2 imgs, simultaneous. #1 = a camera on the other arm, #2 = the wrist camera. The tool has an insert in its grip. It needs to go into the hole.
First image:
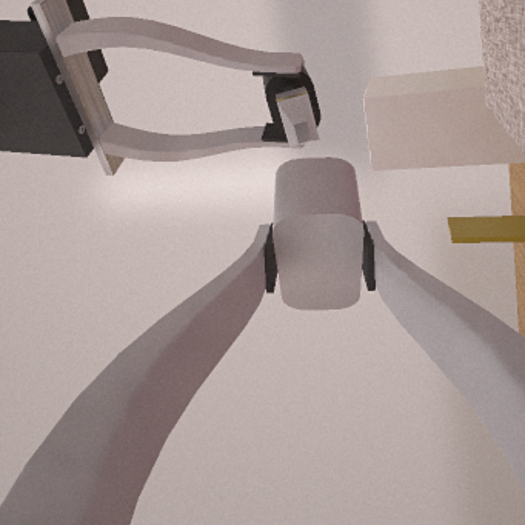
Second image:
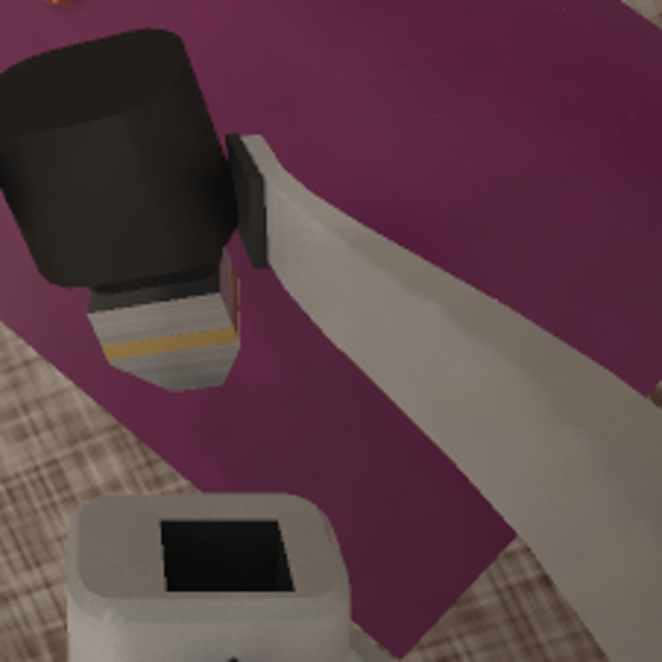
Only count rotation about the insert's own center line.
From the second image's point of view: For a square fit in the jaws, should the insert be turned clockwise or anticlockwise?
anticlockwise
